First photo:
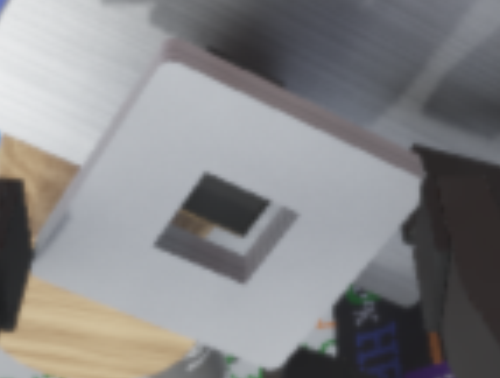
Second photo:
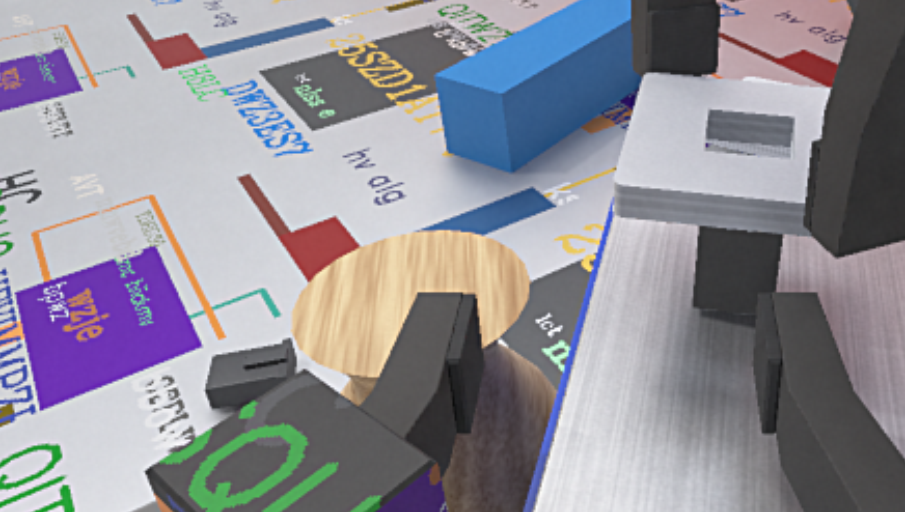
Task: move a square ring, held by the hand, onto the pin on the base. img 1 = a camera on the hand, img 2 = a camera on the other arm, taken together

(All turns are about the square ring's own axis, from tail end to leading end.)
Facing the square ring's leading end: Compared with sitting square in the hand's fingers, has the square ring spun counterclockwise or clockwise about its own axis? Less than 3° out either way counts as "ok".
counterclockwise
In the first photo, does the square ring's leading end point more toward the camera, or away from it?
away
